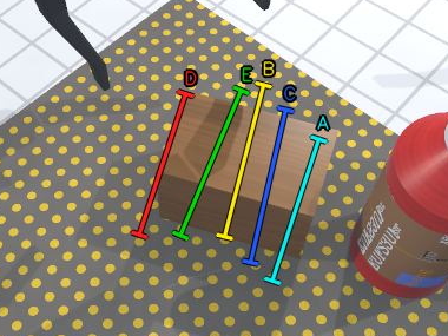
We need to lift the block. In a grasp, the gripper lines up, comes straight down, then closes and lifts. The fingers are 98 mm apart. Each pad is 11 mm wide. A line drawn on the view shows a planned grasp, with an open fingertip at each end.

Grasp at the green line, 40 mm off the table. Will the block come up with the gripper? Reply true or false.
true
